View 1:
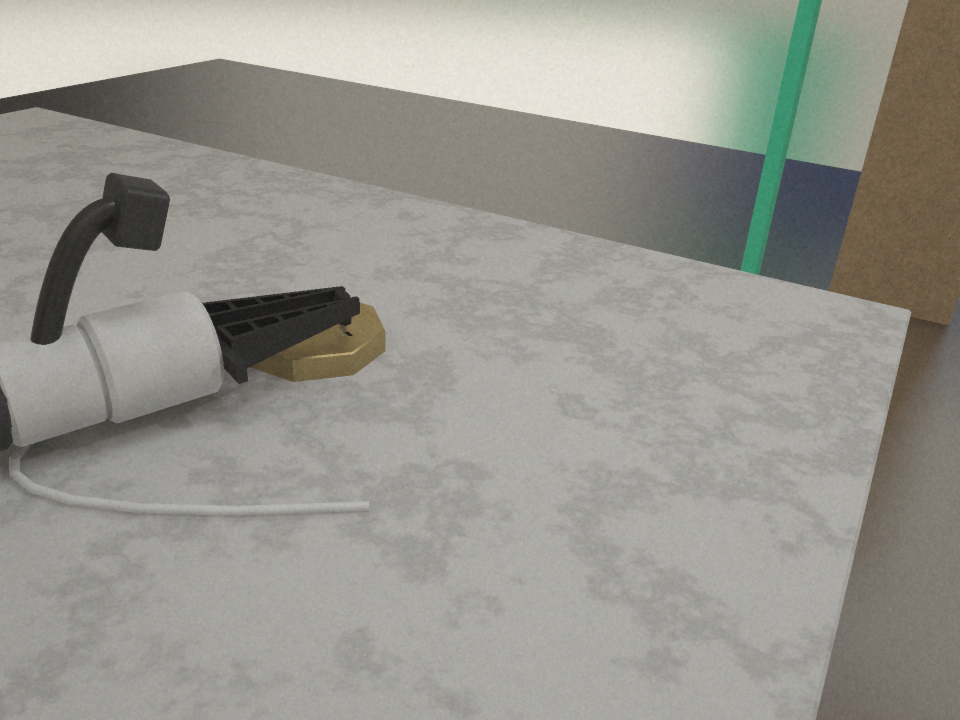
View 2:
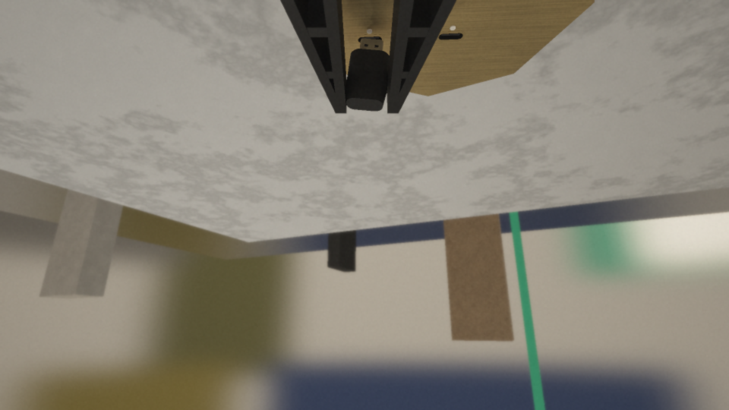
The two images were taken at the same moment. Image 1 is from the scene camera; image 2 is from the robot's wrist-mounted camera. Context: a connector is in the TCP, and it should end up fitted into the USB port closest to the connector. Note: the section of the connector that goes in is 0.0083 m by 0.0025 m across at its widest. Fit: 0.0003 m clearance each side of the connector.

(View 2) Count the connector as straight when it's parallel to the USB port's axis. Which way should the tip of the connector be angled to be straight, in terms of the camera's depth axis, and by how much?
Toward the camera, 2°
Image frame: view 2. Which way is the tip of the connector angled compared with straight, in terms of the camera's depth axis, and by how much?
Away from the camera, 2°
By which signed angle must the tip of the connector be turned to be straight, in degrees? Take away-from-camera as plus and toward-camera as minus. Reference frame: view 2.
-2°
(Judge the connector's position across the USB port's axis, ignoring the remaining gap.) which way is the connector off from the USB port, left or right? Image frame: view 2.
right
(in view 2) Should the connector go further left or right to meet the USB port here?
left
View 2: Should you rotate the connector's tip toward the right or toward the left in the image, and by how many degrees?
Toward the left, 6°
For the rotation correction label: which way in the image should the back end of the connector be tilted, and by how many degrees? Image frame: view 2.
Right, 6°
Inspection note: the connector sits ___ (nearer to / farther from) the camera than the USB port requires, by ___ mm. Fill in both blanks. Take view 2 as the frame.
Nearer to, 3 mm
